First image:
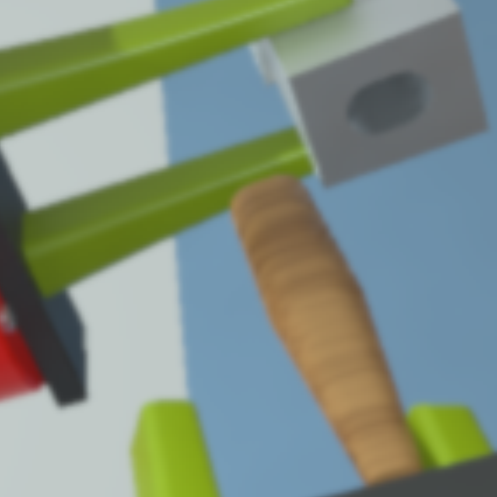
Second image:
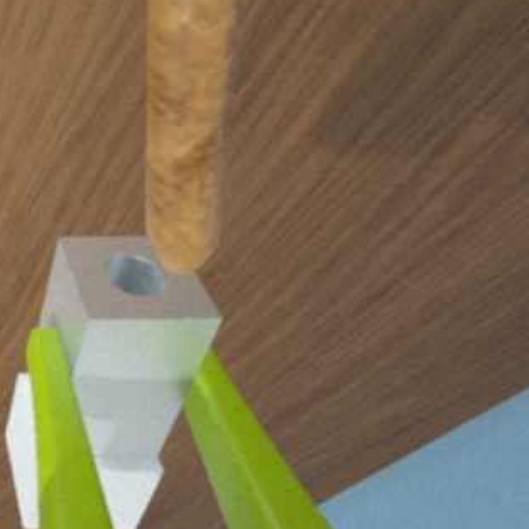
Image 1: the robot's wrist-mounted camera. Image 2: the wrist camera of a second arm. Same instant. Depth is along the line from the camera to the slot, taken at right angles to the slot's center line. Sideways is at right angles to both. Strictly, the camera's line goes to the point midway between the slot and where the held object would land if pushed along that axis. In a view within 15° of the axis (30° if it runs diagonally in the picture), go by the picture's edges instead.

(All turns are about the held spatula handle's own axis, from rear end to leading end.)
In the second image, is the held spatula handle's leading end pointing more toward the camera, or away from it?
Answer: away
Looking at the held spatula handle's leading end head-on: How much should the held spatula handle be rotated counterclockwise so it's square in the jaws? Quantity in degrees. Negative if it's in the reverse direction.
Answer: 24
